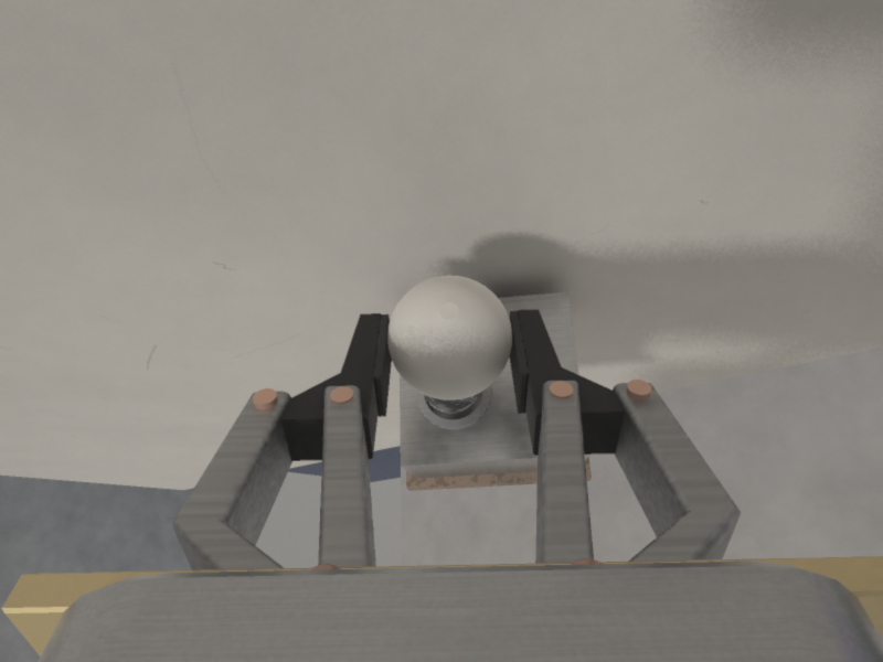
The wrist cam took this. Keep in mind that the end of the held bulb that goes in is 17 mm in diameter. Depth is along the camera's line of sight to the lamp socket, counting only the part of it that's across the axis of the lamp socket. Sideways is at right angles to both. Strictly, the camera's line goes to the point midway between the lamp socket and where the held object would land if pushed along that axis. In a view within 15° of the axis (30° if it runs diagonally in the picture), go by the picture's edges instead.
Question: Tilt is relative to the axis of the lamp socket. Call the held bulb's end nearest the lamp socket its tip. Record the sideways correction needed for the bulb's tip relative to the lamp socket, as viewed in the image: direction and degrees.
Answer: Right, 6°
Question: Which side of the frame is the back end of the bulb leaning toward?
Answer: Right
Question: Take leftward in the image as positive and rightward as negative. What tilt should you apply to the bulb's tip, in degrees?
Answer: -6°
